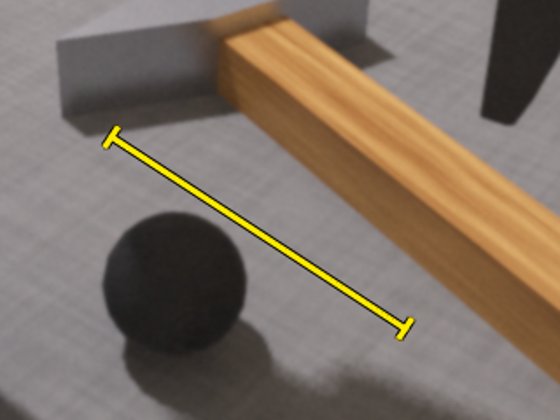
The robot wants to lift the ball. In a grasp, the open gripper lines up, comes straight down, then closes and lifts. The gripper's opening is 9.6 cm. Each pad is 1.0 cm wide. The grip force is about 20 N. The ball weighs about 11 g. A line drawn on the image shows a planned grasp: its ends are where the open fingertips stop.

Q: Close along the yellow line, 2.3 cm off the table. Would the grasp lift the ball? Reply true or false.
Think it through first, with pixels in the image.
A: Open fingertips: (111, 136) and (405, 328)
Way in: clear.
Between the pads: nothing. They close 0.1 cm to the side of it.
Answer: false
